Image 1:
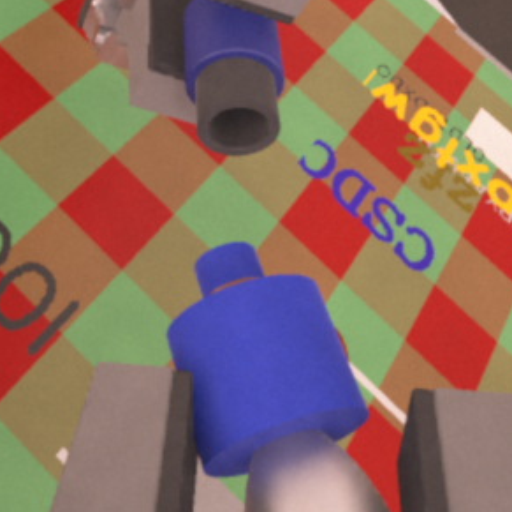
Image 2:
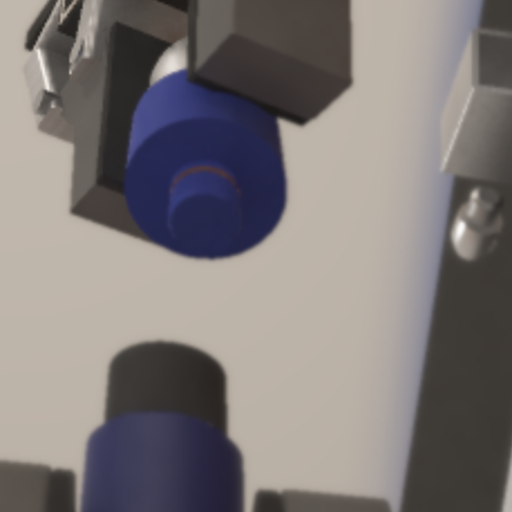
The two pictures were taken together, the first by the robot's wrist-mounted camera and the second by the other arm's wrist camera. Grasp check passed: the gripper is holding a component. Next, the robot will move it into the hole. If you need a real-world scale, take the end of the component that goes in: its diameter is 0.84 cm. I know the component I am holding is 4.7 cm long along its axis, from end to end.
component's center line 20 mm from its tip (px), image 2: (205, 143)
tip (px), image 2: (204, 224)
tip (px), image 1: (223, 257)

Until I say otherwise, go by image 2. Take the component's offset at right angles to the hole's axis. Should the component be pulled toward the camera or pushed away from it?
pushed

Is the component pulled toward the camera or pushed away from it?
pulled
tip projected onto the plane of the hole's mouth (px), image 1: (217, 141)

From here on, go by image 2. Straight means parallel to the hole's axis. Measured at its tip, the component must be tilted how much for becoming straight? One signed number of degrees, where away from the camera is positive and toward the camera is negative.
+17°

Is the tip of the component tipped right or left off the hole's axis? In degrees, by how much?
0 deg
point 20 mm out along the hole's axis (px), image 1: (248, 249)
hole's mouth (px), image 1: (238, 129)

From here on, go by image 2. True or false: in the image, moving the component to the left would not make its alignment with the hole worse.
True
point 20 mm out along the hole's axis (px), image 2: (173, 227)
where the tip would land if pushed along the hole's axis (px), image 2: (203, 370)
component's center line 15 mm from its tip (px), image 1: (262, 372)
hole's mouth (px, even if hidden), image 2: (167, 376)
